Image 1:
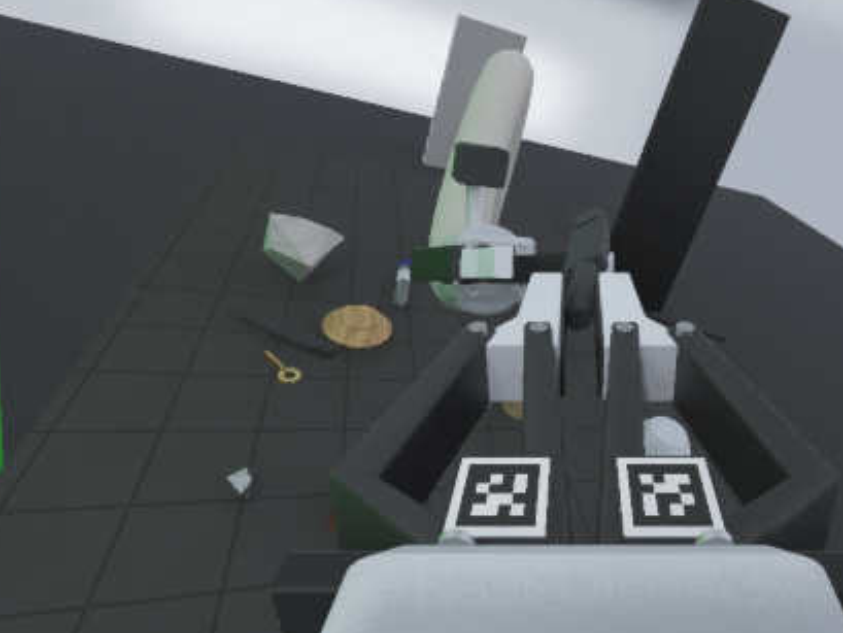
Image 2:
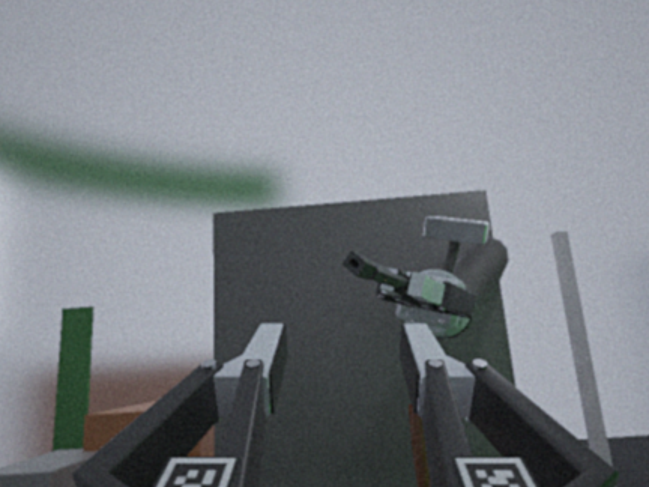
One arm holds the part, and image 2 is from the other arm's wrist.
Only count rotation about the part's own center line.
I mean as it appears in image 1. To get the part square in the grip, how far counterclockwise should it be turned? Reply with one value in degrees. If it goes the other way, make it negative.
-28
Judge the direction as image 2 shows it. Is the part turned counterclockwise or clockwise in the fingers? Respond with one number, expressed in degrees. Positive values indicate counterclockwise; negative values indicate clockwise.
-28
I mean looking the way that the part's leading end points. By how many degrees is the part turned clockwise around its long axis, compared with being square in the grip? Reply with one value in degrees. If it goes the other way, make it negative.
-28
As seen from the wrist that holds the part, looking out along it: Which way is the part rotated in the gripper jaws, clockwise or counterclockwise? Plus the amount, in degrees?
counterclockwise, 28°
